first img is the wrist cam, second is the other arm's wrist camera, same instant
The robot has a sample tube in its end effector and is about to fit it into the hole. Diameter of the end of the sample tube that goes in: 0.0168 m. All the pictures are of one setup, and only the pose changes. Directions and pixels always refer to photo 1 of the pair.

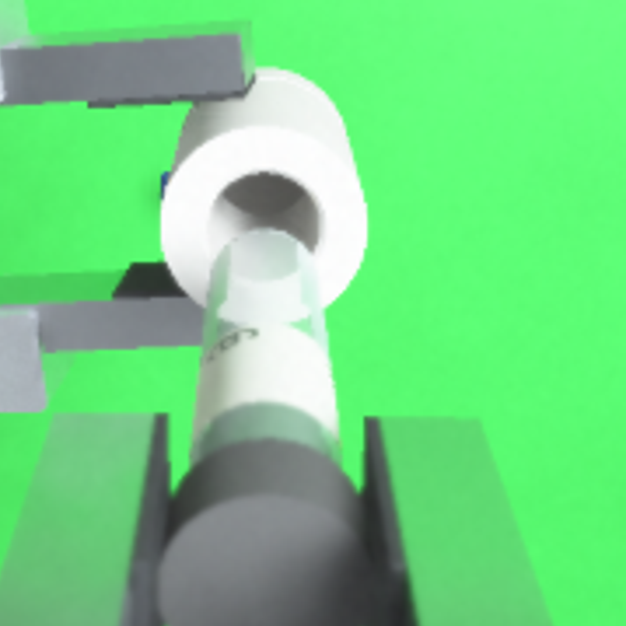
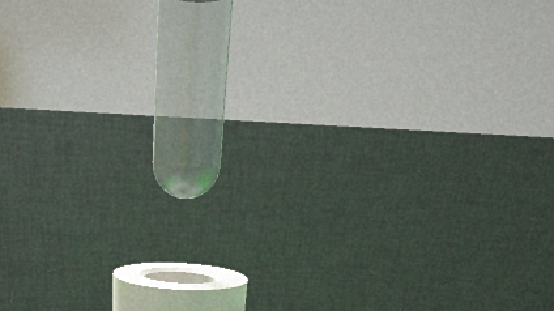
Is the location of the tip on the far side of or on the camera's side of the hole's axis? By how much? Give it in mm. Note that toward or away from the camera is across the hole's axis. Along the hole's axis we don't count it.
0.0 mm
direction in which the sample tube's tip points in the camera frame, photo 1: [-0.01, -0.40, 0.92]
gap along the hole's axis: 19.5 mm

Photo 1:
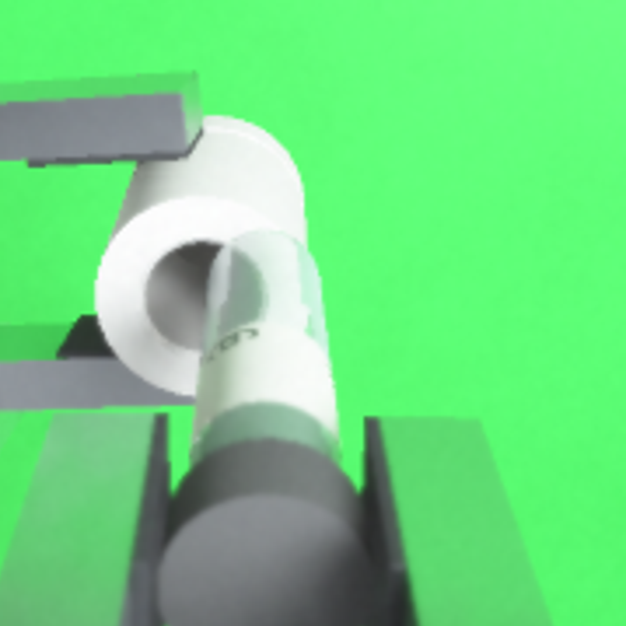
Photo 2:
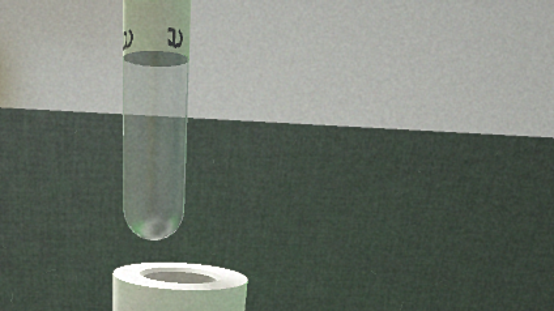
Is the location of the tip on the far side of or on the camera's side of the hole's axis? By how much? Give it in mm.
9.4 mm to the camera's side
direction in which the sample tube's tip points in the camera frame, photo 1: [-0.01, -0.40, 0.92]
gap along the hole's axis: 7.5 mm
